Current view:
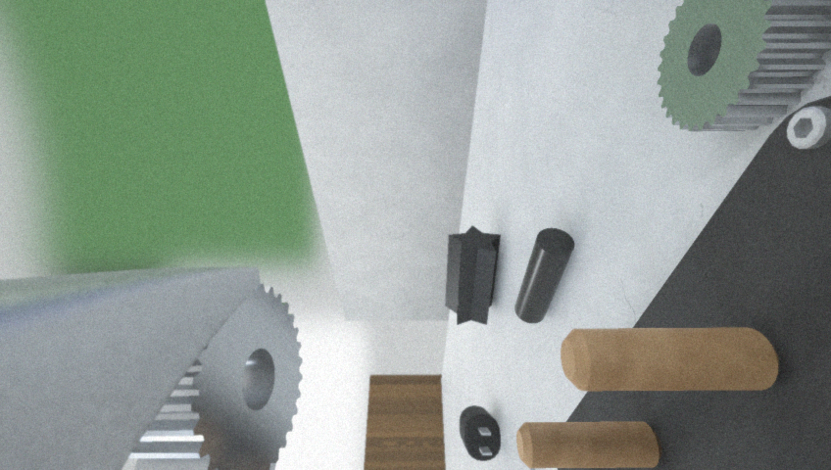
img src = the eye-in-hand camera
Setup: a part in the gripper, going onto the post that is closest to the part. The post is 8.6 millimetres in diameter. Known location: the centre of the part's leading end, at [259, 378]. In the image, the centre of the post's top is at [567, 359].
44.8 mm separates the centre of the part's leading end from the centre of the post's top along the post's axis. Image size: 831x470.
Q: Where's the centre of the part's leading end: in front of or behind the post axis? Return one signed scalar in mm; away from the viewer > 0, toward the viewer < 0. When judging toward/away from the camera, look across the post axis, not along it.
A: +3
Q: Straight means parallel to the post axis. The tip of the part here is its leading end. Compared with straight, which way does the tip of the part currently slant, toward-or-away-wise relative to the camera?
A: Toward the camera
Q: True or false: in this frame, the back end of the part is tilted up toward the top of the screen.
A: False
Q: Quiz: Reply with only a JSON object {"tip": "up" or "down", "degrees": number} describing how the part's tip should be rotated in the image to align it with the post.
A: {"tip": "down", "degrees": 1.7}
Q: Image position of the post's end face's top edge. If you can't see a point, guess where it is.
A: [565, 339]
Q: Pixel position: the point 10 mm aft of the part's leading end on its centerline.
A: [199, 380]
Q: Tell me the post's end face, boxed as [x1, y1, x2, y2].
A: [560, 339, 574, 379]
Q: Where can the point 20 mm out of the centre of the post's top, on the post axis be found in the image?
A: [427, 359]
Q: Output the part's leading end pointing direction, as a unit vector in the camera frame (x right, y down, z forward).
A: [0.98, -0.10, -0.18]
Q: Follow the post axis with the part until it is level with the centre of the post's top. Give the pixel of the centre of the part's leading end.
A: [561, 376]
